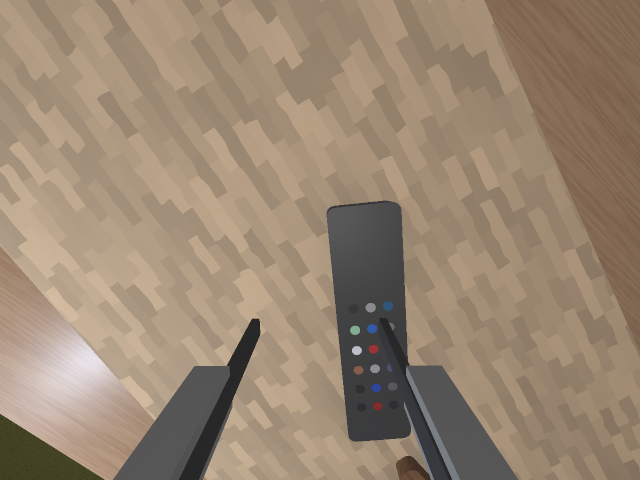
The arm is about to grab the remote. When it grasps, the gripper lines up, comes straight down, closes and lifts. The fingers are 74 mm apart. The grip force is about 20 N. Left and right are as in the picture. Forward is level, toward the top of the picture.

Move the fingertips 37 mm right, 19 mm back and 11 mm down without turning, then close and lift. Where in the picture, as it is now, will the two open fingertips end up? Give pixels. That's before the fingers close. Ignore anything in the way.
(319, 343) and (427, 343)

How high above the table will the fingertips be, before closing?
26 mm

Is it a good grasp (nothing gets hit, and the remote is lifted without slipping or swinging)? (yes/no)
no

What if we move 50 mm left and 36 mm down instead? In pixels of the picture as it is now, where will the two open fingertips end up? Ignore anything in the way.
(206, 301) and (302, 300)

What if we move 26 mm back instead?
(262, 362) and (376, 361)

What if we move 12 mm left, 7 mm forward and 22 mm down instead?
(250, 301) and (354, 300)

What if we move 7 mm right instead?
(270, 325) and (388, 325)
